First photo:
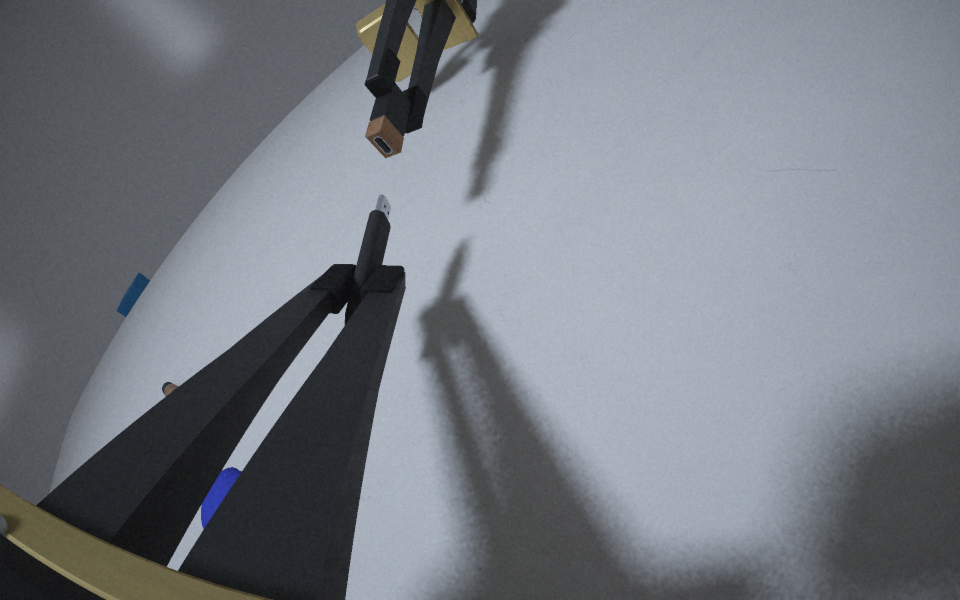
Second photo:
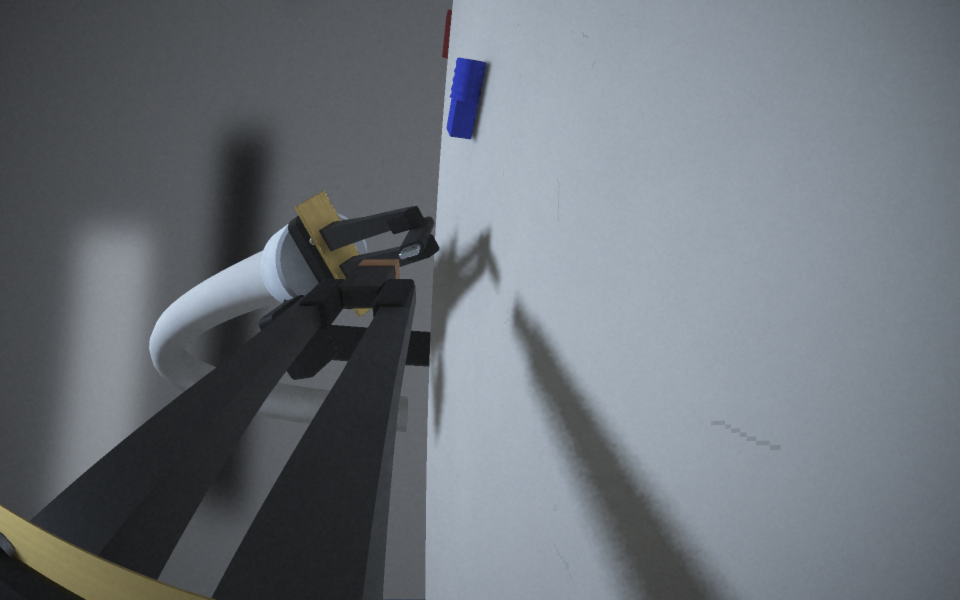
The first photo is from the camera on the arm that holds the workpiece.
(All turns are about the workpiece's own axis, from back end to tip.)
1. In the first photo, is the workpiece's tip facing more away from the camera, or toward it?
away

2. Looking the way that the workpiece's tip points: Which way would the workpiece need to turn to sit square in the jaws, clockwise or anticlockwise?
clockwise

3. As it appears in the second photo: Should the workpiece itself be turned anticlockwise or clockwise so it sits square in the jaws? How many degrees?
7° anticlockwise
